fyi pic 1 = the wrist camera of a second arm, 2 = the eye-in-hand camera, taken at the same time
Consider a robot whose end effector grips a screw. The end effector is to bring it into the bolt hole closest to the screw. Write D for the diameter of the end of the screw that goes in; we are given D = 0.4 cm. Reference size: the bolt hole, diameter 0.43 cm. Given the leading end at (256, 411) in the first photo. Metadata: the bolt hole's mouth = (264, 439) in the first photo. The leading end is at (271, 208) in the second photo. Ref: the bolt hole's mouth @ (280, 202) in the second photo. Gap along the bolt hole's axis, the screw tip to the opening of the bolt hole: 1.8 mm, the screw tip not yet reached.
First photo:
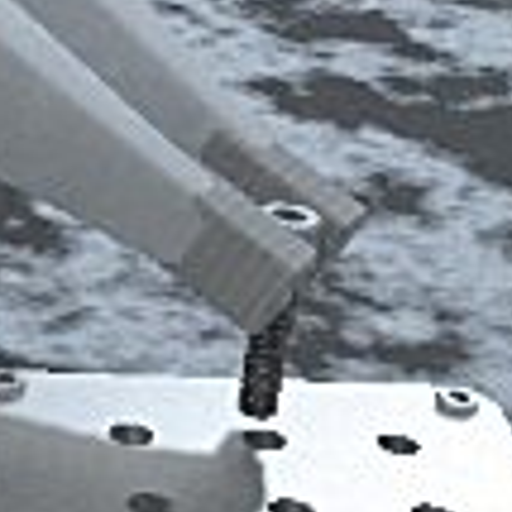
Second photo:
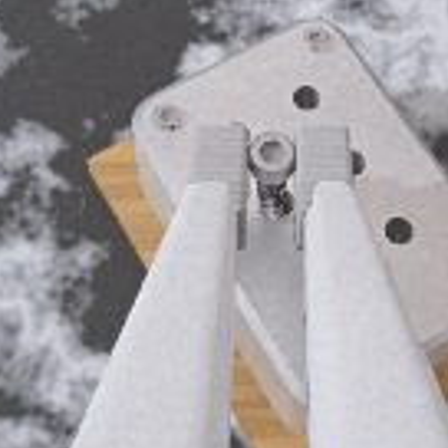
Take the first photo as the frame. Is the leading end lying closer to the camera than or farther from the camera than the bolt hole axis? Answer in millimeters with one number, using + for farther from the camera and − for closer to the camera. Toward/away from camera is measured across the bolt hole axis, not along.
1.9
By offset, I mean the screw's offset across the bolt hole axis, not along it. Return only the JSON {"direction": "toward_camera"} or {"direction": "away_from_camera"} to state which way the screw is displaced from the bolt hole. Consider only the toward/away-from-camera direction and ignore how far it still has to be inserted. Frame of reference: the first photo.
{"direction": "away_from_camera"}
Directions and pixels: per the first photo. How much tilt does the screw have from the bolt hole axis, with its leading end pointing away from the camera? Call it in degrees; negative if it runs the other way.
-2
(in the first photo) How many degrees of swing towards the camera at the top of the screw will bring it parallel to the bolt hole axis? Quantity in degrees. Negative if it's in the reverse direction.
2
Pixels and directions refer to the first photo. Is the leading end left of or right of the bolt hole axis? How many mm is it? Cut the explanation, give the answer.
1.1 mm left
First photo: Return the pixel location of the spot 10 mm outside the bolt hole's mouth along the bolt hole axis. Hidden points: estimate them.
(279, 345)
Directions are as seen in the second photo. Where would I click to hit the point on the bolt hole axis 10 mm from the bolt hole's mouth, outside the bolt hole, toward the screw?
(284, 176)
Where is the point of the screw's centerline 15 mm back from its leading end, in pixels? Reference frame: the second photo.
(271, 167)
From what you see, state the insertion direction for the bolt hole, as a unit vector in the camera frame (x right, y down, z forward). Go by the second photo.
[-0.07, 0.44, 0.90]
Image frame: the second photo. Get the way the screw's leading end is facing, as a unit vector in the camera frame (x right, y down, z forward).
[-0.02, 0.44, 0.90]
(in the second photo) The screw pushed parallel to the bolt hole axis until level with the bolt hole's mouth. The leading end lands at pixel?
(270, 212)
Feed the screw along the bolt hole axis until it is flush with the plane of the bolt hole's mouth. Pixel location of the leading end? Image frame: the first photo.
(253, 427)
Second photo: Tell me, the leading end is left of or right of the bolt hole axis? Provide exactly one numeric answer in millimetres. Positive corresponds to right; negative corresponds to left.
-1.2
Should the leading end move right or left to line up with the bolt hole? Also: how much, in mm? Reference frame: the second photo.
1.2 mm right
